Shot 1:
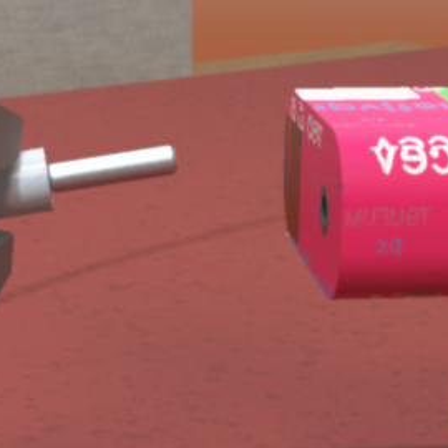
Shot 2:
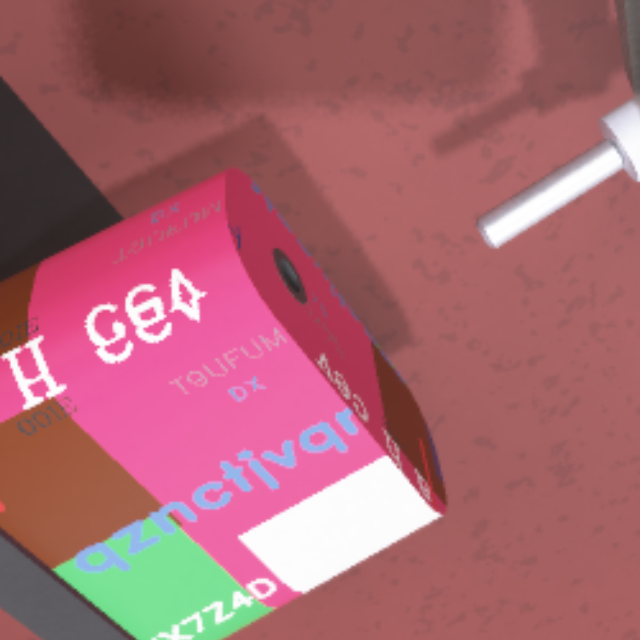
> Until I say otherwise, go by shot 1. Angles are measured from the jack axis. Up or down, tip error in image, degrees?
Up 8°
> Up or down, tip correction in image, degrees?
Down 8°
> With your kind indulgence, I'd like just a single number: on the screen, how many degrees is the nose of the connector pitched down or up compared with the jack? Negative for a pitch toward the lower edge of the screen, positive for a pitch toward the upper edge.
+8°
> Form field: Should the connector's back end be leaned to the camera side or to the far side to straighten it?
The back end should be leaned 2° to the camera side.
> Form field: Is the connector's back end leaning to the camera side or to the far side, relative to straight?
The back end leans 2° to the far side.
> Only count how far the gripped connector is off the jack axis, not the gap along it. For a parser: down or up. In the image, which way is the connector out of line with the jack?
up
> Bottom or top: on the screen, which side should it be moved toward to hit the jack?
bottom
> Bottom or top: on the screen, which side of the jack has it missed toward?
top
